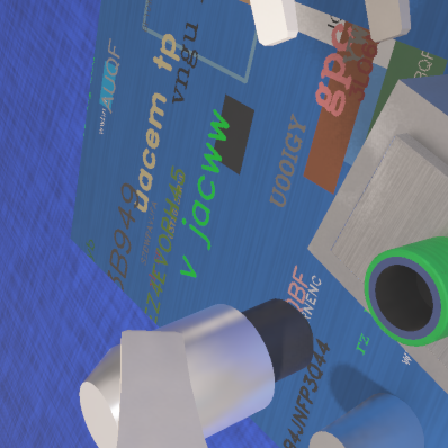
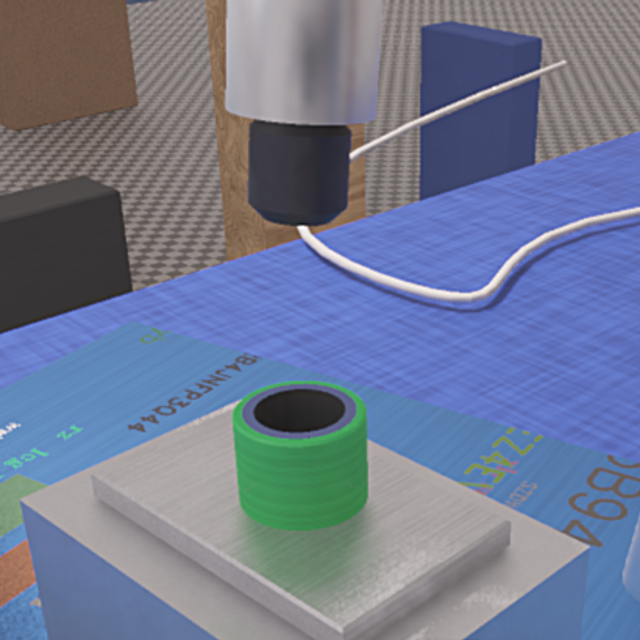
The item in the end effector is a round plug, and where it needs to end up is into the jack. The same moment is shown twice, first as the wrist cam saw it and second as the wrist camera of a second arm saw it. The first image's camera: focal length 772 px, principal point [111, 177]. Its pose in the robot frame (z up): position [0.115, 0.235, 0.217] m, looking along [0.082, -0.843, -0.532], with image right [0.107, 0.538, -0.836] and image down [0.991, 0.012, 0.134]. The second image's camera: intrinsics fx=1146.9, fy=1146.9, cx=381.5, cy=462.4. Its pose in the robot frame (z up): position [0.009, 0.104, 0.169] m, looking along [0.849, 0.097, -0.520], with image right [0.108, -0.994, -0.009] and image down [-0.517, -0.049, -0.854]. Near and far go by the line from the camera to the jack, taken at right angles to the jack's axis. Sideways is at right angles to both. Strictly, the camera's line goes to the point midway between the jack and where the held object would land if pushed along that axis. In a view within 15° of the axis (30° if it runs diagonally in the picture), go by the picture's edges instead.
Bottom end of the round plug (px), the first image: [294, 329]
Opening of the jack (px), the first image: [403, 297]
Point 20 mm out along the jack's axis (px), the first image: [337, 320]
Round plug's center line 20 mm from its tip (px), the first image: [209, 369]
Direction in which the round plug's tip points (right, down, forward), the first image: [0.85, -0.25, 0.46]
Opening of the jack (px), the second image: [299, 410]
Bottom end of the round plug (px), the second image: [297, 218]
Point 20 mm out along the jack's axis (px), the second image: [293, 286]
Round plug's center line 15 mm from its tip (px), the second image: [301, 104]
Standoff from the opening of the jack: 30 mm
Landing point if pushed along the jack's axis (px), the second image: [306, 412]
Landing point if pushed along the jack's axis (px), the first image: [398, 295]
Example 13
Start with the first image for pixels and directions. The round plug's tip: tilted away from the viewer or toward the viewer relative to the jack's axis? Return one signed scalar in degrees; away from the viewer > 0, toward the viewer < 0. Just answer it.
-6.1
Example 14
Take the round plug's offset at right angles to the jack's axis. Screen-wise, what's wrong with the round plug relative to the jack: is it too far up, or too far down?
It's too far up on the screen.
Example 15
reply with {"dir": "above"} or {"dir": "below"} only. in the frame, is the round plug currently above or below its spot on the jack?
{"dir": "above"}
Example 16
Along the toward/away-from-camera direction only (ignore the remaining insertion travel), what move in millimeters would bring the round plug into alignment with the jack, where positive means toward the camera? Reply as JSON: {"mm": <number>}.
{"mm": 1}
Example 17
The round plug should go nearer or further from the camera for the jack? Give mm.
Nearer, 1 mm.
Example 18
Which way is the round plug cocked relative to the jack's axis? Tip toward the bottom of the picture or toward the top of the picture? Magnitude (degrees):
4.8 deg up
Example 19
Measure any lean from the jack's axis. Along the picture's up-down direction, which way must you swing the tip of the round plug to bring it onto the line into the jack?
Downward
